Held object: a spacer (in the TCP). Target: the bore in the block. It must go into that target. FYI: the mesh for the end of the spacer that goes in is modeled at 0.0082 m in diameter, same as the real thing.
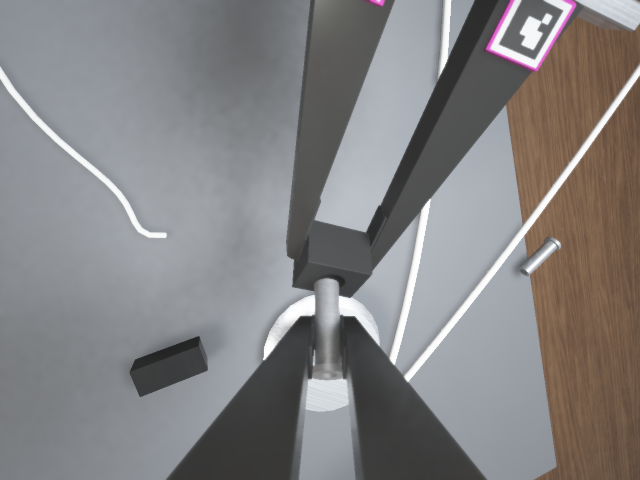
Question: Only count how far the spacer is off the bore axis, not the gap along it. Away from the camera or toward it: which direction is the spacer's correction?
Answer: Away from the camera.
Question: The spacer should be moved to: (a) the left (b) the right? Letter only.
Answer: b
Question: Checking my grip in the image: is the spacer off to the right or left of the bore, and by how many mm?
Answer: Left, 1.4 mm
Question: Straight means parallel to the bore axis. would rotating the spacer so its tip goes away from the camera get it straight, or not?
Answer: yes
